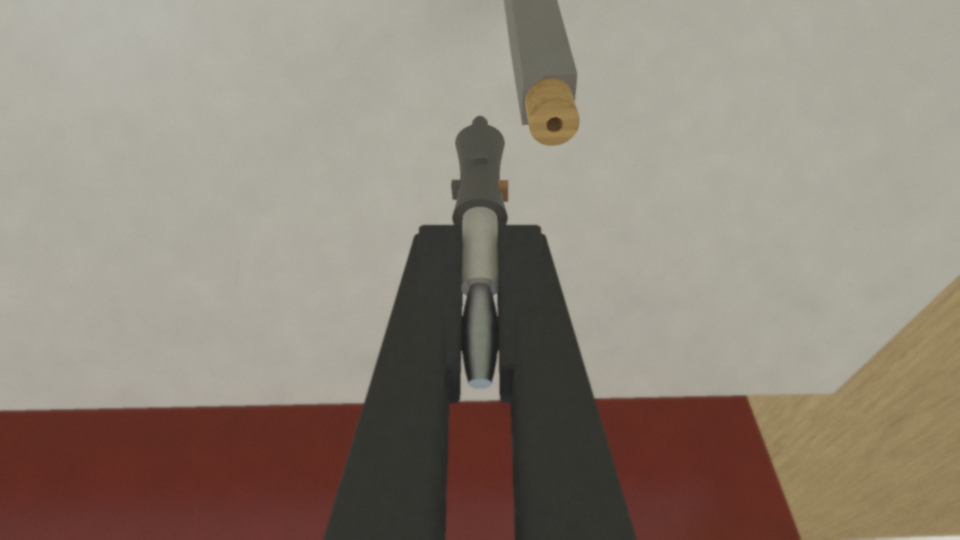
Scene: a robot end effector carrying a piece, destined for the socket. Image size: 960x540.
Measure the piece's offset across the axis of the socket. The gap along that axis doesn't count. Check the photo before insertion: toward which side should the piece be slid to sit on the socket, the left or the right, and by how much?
The right, 17 mm

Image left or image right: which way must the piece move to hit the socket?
Image right

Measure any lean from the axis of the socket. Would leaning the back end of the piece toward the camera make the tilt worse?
No

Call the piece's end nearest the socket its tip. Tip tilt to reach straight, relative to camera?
8° away from the camera.

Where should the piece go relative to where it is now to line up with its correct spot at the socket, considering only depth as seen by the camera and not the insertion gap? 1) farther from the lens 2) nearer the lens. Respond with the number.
1

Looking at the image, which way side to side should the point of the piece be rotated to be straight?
Left

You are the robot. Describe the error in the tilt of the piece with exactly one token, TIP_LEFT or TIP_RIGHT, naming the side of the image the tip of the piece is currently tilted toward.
TIP_RIGHT
